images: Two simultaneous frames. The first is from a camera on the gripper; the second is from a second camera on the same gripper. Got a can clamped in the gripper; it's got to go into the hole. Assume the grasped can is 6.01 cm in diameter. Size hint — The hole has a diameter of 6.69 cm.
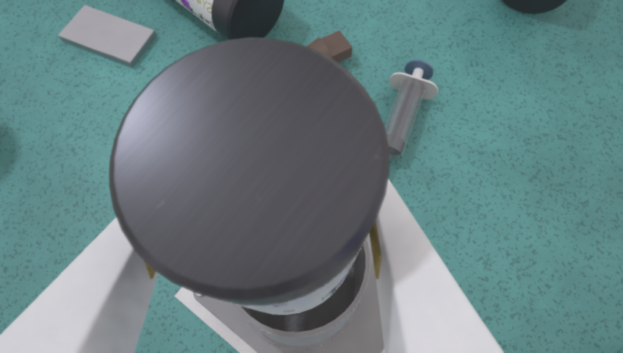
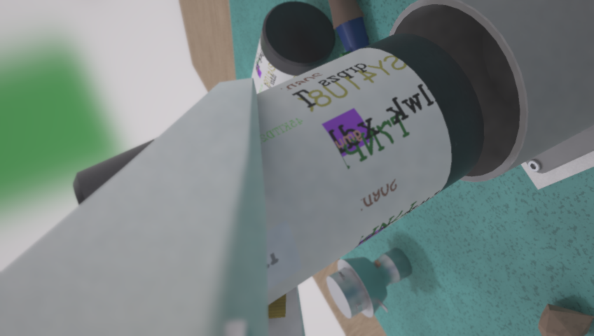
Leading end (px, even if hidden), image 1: (286, 247)
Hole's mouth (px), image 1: (295, 258)
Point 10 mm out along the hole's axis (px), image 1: (295, 252)
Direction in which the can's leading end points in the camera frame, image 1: [0.02, 0.33, 0.94]
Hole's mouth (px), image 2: (442, 95)
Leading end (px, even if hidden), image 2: (419, 109)
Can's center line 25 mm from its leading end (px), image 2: (369, 136)
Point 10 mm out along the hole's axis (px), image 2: (421, 104)
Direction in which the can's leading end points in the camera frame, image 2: [0.82, -0.44, 0.36]
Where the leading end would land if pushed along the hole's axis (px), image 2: (436, 102)
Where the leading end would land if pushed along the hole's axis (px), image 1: (287, 252)

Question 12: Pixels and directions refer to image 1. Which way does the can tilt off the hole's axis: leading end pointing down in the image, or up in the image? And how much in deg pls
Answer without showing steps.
5 deg up

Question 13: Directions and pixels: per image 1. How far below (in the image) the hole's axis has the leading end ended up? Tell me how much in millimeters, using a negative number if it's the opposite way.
-2.7

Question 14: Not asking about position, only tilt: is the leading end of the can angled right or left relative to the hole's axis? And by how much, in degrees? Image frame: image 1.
1 deg right

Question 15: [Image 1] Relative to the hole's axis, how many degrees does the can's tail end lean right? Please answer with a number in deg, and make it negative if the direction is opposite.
-1

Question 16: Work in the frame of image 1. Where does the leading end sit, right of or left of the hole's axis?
Left

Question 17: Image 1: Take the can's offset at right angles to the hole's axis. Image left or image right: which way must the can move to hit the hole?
Image right

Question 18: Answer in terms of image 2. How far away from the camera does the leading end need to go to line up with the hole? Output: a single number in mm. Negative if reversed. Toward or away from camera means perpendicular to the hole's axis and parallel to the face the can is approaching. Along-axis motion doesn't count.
-4.5

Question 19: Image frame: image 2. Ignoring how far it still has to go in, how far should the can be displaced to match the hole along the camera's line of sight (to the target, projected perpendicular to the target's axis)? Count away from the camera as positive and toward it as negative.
-4.5 mm

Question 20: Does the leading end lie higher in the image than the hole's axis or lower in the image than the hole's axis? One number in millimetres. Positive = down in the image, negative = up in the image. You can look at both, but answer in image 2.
1.4

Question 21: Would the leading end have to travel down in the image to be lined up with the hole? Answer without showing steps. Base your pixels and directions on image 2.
No

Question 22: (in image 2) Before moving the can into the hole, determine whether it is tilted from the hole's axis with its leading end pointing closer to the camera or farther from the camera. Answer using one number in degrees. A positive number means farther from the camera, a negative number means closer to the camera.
4

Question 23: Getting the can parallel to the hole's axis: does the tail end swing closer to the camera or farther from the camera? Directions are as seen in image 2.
Farther
